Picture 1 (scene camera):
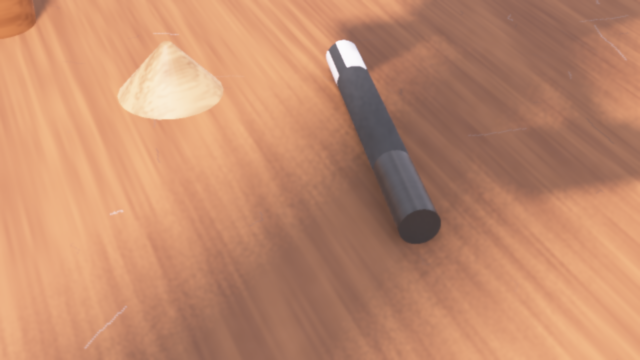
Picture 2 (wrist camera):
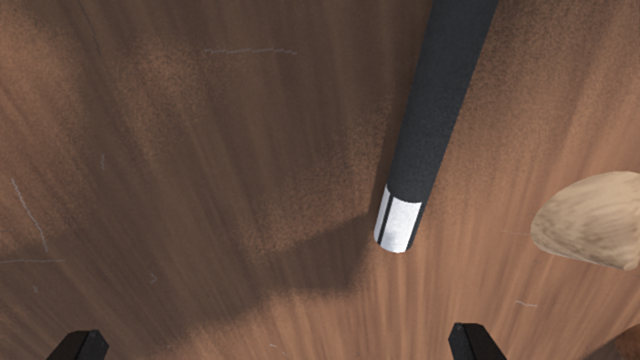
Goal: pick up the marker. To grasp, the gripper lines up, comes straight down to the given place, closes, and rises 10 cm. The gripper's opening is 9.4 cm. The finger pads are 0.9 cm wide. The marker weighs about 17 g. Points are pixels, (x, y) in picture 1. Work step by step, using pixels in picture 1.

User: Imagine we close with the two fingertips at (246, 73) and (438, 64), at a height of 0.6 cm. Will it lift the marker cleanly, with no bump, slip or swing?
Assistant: Way in: clear.
The fingers overlap it by 1.0 cm from their tips.
Width at the pads: 1.6 cm
Once gripped, the pads press on it about 5° from head-on.
Weight: about 17 g
Center of mass: (375, 129), 6.0 cm horizontally from the middle of where it's gripped
The pads can hold that.
Answer: Yes.
